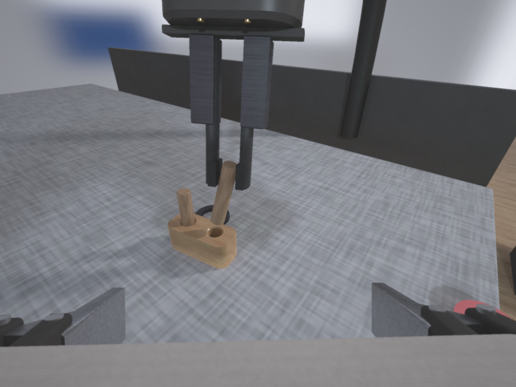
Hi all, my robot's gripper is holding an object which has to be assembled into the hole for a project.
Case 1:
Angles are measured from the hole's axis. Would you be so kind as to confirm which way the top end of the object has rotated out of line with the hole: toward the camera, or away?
Toward
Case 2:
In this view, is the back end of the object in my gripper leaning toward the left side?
No
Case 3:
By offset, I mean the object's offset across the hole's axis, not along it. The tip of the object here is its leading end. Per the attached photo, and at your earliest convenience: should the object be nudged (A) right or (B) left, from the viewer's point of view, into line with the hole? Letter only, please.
B
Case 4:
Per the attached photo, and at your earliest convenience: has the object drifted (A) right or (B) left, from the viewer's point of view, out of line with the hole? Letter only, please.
A
